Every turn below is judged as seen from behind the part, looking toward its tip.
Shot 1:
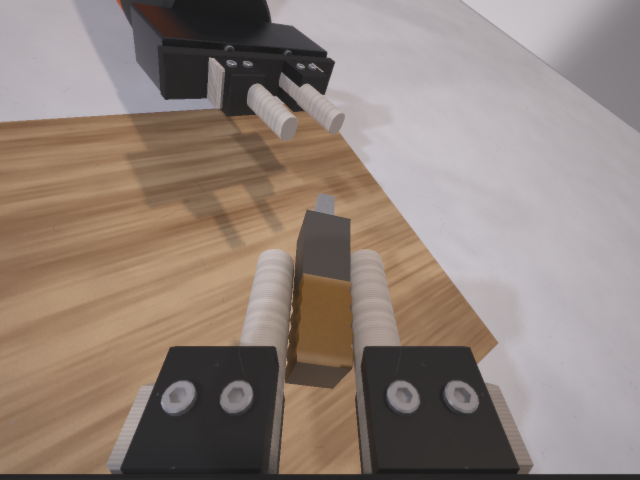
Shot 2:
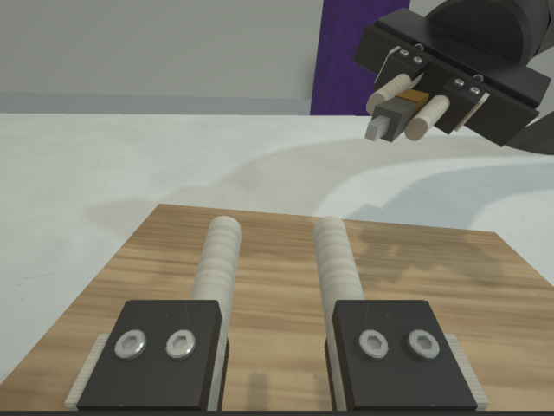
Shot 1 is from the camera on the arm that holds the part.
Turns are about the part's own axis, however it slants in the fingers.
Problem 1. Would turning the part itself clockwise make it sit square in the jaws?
No
